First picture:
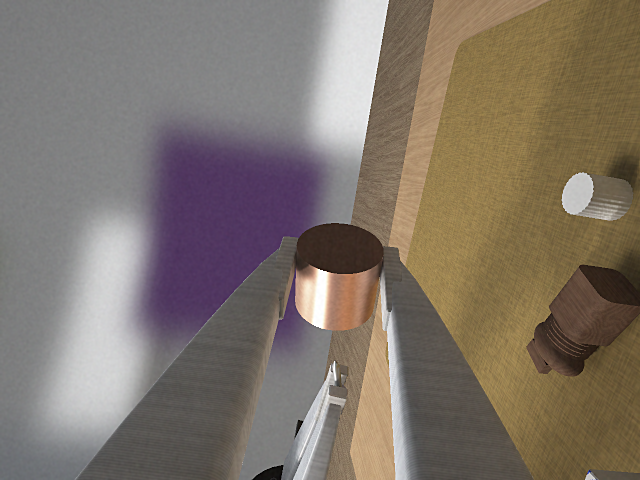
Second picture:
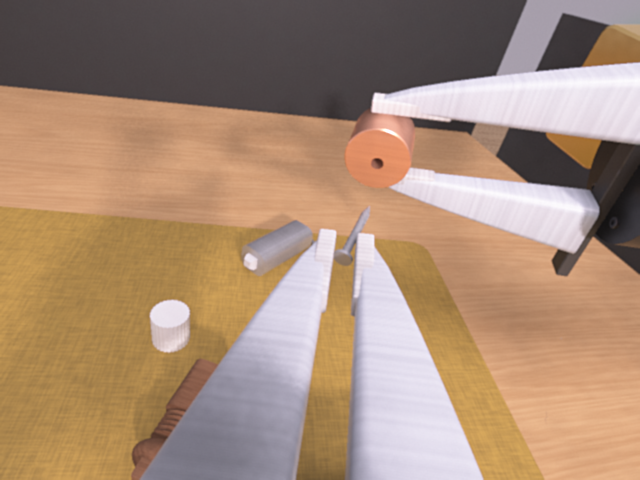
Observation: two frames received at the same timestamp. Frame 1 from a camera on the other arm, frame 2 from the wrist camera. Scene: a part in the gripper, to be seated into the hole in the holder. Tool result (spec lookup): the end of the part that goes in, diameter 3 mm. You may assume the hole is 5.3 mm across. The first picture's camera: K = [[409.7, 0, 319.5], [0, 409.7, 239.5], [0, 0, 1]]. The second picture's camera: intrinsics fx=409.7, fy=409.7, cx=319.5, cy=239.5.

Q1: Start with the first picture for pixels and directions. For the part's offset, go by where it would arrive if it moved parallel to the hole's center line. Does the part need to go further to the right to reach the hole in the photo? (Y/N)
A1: N

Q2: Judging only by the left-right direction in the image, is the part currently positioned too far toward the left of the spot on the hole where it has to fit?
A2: No

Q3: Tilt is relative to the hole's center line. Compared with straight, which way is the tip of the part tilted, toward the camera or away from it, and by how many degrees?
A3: Toward the camera, 10°

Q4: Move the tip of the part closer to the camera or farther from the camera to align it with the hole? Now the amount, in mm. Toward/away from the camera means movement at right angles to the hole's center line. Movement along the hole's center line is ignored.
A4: 1.3 mm farther

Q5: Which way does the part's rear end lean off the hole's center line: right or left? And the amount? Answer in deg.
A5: 7° right

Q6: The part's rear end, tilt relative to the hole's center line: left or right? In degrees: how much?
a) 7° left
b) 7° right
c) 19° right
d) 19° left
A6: b
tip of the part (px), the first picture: (335, 360)
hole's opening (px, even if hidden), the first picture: (338, 302)
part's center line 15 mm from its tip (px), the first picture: (337, 379)
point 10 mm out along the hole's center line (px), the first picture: (336, 323)
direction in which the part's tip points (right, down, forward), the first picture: [-0.09, -0.72, -0.69]
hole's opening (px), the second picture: (377, 163)
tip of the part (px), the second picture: (369, 206)
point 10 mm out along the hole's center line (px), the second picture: (373, 176)
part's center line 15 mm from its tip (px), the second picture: (354, 234)
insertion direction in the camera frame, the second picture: [0.24, -0.64, 0.73]
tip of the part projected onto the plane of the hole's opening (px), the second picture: (380, 166)
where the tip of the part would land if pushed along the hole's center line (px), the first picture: (341, 305)
